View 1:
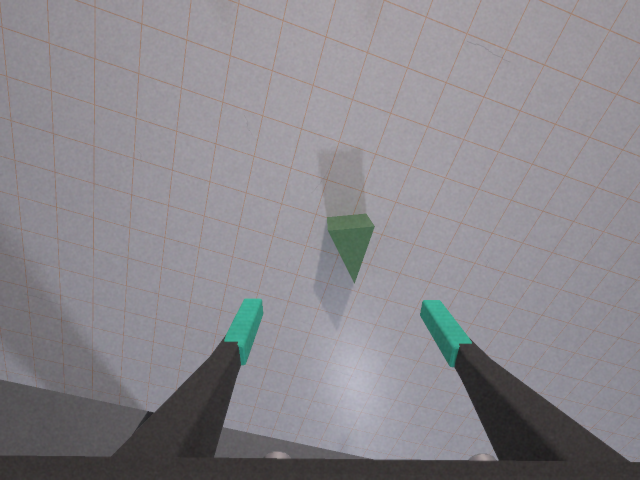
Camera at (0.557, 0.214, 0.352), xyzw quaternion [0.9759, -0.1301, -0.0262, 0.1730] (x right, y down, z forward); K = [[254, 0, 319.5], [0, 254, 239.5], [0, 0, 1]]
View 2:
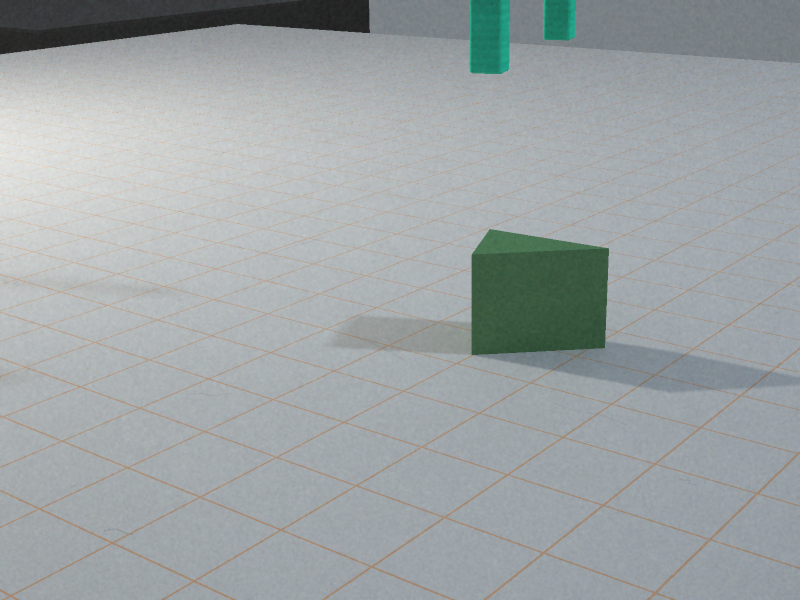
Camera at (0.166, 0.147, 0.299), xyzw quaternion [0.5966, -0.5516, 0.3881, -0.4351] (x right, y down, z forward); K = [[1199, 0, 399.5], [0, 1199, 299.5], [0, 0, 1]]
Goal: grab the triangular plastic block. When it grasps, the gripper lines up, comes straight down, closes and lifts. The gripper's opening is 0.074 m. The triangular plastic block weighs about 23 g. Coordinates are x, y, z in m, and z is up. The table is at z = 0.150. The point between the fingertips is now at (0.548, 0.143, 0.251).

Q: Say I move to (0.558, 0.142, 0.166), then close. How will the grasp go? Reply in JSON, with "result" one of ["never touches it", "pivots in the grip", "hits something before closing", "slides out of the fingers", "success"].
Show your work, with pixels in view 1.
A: Open fingertips: (298, 240) and (393, 241)
Their height above the table: 0.016 m
Way in: clear.
The fingers overlap it by 0.020 m from their tips.
Width at the pads: 0.022 m
Once gripped, the pads press on it about 20° from head-on.
Weight: about 23 g
Center of mass: (349, 239), 0.002 m horizontally from the middle of where it's gripped
The pads can hold that.
Answer: {"result": "success"}
